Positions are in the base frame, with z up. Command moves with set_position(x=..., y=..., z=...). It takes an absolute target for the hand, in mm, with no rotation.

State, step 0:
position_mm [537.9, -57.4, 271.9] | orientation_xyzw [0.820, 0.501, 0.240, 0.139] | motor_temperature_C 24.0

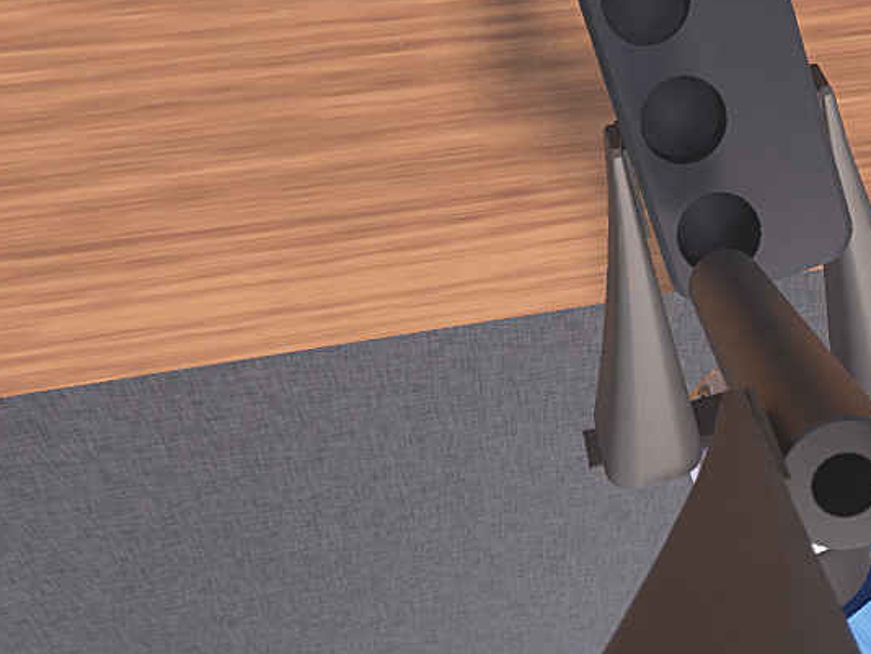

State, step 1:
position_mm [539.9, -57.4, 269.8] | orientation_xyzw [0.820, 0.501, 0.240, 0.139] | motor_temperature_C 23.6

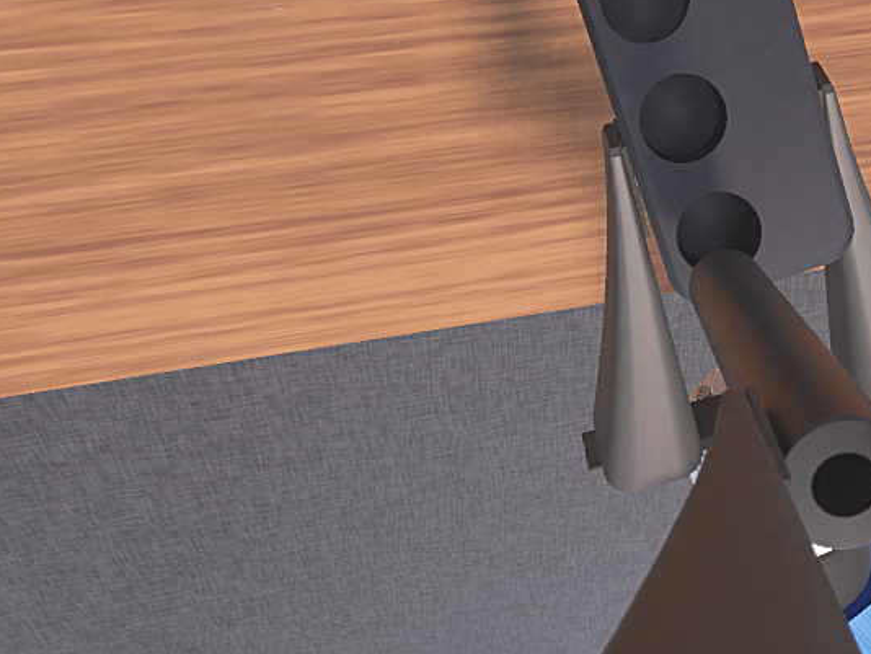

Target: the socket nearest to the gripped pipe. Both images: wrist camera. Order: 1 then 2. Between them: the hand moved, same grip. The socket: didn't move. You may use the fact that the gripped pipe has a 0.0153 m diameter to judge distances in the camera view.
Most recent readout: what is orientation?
[0.820, 0.501, 0.240, 0.139]
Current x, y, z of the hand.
[539.9, -57.4, 269.8]
